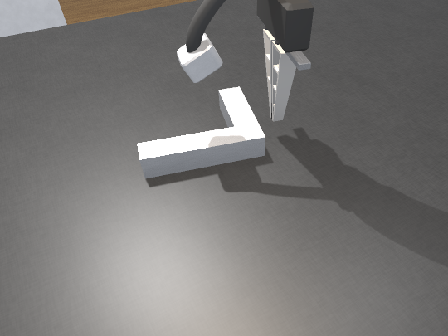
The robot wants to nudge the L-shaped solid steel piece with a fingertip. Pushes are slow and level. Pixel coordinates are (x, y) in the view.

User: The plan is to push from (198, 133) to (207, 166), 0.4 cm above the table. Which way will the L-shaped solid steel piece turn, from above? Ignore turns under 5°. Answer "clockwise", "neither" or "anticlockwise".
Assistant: anticlockwise
